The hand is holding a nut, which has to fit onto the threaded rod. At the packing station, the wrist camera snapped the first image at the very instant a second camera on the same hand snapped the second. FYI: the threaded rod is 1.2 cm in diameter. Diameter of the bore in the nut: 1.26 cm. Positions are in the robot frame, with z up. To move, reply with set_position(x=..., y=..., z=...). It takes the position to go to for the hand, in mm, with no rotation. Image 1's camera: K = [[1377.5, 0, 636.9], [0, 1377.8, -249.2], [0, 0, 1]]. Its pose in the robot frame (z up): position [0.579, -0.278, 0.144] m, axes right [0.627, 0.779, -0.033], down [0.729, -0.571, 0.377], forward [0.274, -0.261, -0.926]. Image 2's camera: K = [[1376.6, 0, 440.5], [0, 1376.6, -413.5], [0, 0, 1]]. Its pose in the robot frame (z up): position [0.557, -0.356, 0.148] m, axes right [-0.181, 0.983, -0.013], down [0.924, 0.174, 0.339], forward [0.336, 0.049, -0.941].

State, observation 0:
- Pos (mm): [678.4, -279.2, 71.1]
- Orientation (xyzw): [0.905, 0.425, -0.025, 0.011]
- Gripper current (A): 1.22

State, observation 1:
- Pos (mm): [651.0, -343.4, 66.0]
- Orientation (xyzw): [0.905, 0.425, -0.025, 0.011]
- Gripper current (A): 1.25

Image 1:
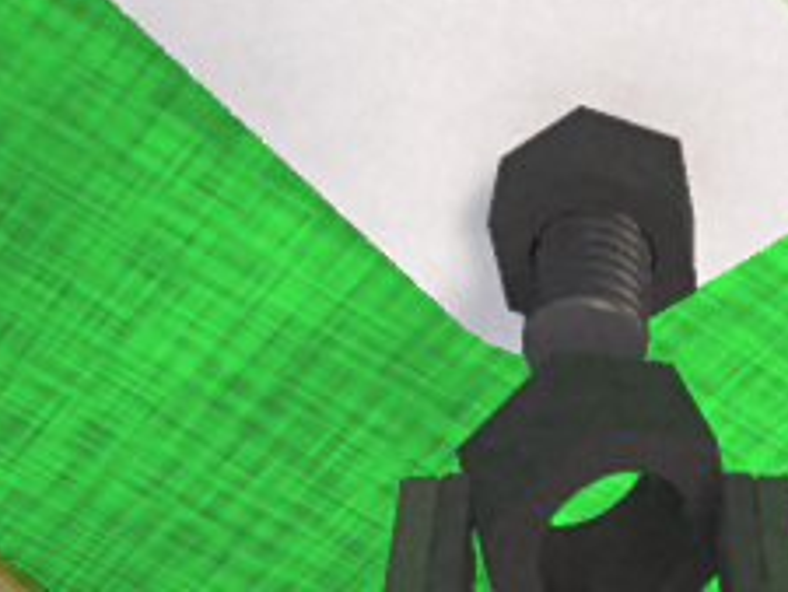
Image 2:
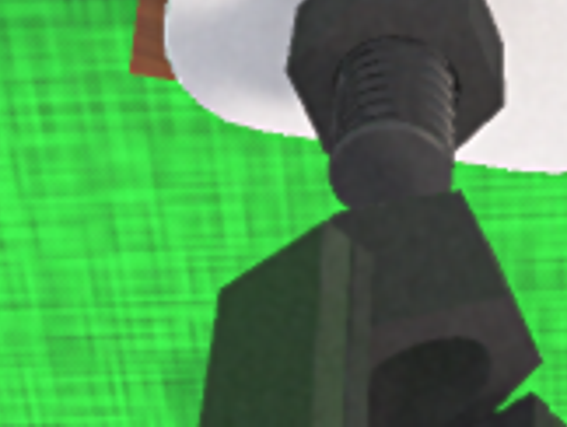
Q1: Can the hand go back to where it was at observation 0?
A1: set_position(x=678.4, y=-279.2, z=71.1)
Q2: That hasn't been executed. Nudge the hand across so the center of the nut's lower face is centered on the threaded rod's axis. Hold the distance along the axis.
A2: set_position(x=650.1, y=-342.9, z=66.0)
